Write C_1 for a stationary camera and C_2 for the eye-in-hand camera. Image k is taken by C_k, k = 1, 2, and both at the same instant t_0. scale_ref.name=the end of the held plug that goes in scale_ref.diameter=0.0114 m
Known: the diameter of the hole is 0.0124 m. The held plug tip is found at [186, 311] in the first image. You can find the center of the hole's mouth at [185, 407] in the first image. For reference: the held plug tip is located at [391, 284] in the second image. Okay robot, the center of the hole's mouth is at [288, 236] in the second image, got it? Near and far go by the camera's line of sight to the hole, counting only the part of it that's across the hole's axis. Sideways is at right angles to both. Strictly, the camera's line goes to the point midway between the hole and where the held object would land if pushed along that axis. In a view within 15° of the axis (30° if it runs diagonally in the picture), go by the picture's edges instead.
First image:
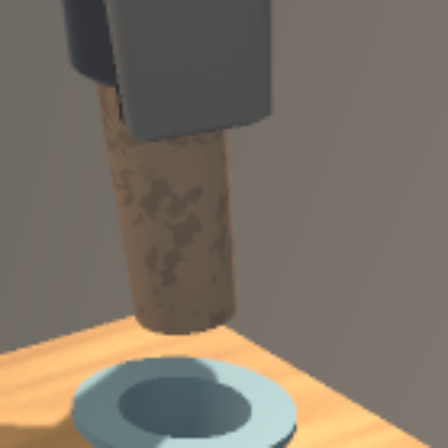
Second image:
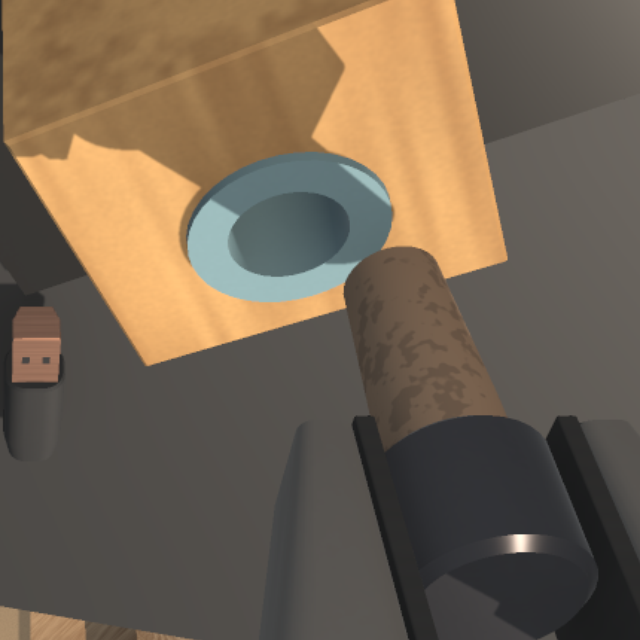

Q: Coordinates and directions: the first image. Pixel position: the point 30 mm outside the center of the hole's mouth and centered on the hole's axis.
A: [205, 105]
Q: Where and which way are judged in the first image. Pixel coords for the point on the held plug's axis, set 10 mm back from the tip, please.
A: [175, 216]
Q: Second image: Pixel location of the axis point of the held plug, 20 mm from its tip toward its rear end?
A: [437, 422]
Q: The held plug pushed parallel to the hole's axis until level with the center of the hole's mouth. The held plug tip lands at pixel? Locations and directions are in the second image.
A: [384, 250]
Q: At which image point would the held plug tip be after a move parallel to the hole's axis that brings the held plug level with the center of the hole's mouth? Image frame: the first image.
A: [183, 355]
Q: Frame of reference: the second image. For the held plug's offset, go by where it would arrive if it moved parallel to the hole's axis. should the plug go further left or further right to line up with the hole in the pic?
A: further left
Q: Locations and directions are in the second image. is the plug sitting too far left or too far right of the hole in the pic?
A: too far right
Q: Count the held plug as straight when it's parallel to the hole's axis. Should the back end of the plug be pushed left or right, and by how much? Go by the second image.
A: Left, 4°
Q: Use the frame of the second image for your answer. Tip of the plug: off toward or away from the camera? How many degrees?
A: Away, 9°
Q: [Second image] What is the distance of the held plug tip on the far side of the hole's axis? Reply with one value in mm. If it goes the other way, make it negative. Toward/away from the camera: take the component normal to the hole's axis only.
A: 6
